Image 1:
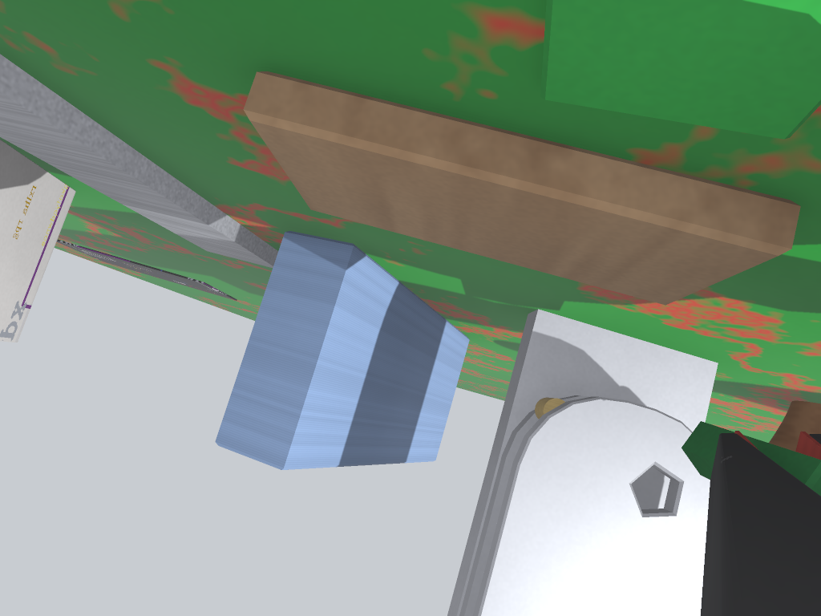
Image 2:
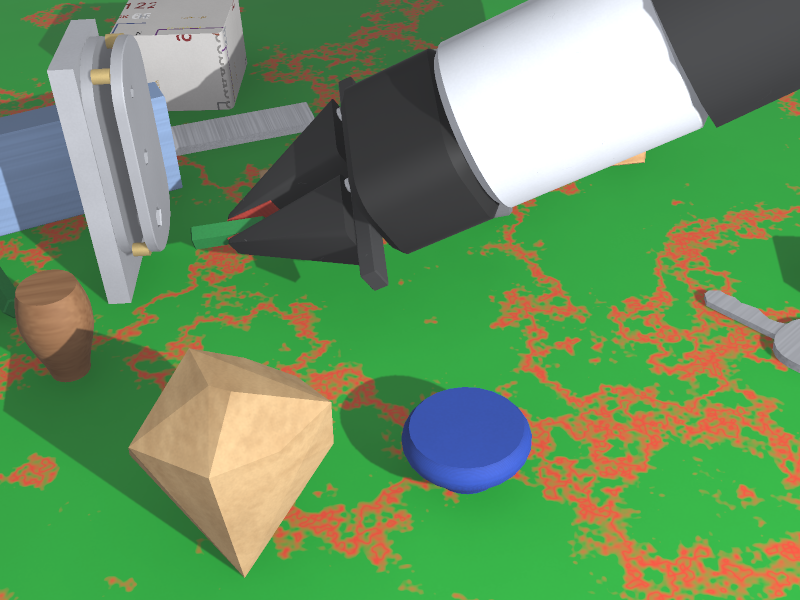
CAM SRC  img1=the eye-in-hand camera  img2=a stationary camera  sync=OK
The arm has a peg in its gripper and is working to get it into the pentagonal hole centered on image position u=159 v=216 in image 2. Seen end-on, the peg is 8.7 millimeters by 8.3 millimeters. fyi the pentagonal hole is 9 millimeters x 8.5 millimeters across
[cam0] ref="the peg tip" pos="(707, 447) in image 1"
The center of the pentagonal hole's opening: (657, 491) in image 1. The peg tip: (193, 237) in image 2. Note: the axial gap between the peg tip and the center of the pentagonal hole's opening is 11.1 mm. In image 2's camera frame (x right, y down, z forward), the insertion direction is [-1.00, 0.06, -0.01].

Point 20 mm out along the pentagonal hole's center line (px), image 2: (213, 213)
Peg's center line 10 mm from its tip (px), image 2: (219, 233)
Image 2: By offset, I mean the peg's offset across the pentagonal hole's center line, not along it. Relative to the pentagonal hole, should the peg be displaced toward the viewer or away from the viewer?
Toward the viewer
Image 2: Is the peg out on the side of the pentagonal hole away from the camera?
Yes
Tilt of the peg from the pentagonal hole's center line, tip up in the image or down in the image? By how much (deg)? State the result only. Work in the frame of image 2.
Down, 5 degrees
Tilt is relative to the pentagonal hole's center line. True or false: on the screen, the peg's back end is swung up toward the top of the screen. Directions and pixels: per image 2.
True
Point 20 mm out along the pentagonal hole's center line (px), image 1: (722, 517)
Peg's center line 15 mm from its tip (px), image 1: (766, 470)
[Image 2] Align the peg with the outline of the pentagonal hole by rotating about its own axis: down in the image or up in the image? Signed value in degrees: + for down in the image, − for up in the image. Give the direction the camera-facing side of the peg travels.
-16
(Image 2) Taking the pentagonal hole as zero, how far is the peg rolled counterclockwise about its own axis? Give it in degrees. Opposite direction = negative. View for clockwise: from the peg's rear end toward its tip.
16
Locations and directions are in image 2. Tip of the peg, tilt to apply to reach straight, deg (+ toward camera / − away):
3°
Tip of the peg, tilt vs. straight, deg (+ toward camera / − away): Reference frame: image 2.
-3°
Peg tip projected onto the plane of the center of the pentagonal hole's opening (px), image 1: (673, 440)
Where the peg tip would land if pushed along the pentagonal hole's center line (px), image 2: (163, 239)
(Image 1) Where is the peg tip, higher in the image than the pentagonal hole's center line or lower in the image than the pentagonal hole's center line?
Higher
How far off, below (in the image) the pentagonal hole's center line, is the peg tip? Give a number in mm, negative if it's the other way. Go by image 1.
-9.5
